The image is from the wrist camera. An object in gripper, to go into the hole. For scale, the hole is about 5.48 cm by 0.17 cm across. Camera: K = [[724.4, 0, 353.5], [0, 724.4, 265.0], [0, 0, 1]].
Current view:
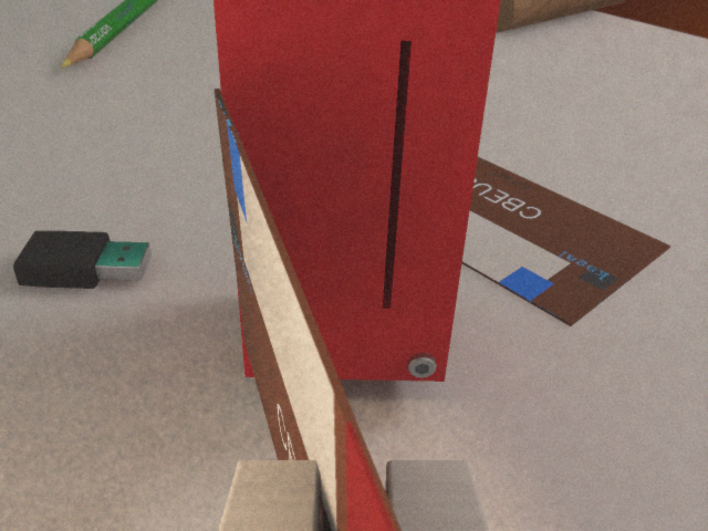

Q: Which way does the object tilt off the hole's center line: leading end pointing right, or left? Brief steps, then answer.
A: Leading end at (233, 229)
50 mm back along its center line: (299, 434)
If it were straight, that would be at (179, 450)
The difference has a component of 117.5 px right
At about 7.92 px/mm, that's 117.5 / 7.92 = 14.8 mm
Its back end leans asin(14.8 / 50) = 17° that way, so its leading end points left
Final answer: left

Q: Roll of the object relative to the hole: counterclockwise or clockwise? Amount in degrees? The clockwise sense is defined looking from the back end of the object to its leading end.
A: 2° counterclockwise

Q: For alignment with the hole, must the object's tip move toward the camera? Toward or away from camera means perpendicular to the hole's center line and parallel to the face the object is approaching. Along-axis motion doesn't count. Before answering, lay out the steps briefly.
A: Leading end at (233, 229), hole at (395, 191)
Gap along the axis ≈ 2.8 mm
Pushed straight in, it lands at (235, 221)
Its miss has a component of 43.9 px away from the camera
Scale that way ≈ 4.67 px/mm
Offset = 43.9 / 4.67 = 9.4 mm
Final answer: yes

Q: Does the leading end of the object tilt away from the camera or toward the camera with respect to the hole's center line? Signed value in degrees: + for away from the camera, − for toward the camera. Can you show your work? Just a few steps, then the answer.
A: If it were straight, the object would be seen about 35° from end-on
It's seen about 33° from end-on
Its back end leans 35 - 33 = 2° toward the camera, so its leading end points away from the camera
Final answer: 2

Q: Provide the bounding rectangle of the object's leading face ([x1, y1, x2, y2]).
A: [214, 95, 248, 335]

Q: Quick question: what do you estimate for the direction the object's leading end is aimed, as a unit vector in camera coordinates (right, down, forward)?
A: [-0.30, -0.56, 0.77]

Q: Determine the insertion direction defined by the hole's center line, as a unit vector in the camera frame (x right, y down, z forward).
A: [0.00, -0.60, 0.80]

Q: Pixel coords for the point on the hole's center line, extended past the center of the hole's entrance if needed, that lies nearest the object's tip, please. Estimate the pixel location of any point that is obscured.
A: (395, 199)
